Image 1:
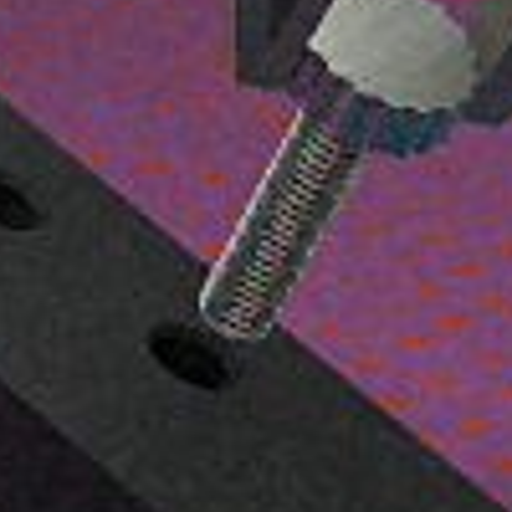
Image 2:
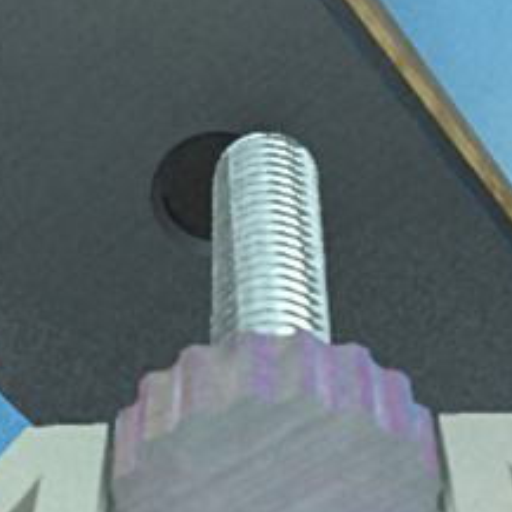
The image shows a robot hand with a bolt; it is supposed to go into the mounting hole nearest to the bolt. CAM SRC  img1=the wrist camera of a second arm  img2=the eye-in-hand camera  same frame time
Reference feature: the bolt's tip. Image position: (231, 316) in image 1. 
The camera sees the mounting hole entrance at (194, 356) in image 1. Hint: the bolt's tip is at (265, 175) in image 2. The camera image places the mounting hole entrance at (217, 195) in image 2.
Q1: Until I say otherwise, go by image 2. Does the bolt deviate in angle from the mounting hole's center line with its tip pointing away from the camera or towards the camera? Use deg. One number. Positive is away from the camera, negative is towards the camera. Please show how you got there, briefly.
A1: Tip at (265, 175)
30 mm back along its center line: (273, 433)
If it were straight, that would be at (305, 365)
The difference has a component of 65.8 px away from the camera
At about 14.43 px/mm, that's 65.8 / 14.43 = 4.6 mm
Its rear end leans asin(4.6 / 30) = 9° that way, so its tip points towards the camera
Final answer: -9
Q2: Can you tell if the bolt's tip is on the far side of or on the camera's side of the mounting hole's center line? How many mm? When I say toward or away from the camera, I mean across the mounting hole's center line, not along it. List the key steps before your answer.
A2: Image 2: tip at (265, 175), mounting hole at (217, 195)
Image 1: tip at (231, 316), mounting hole at (194, 356)
Let g be the gap along the axis, d the offset away from image 2's camera, and s the offset to the right in image 2
s ≈ 3.9 mm
In image 2 it looks -1.0 mm out along the axis: 0.38 g + 0.92 d - 0.04 s = -1.0
In image 1 it looks 5.4 mm out along the axis: 0.86 g - 0.39 d + 0.31 s = 5.4
Solving: g = 3.8 mm, d = -2.5 mm
Final answer: Camera's side, 2.5 mm
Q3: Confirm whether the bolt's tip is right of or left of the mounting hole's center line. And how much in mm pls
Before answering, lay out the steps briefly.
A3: Tip at (265, 175), mounting hole at (217, 195)
Gap along the axis ≈ 3.7 mm
Pushed straight in, it lands at (262, 158)
Its miss has a component of 50.2 px right
Scale that way ≈ 12.73 px/mm
Offset = 50.2 / 12.73 = 3.9 mm
Final answer: Right, 3.9 mm
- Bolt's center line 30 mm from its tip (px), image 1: (353, 99)
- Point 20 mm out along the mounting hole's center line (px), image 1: (275, 197)
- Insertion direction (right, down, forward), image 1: [-0.41, 0.66, 0.64]
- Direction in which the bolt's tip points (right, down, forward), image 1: [-0.39, 0.53, 0.75]
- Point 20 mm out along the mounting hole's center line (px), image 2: (232, 308)
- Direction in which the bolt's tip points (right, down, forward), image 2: [-0.02, -0.64, 0.77]
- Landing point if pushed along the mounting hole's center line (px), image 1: (217, 344)
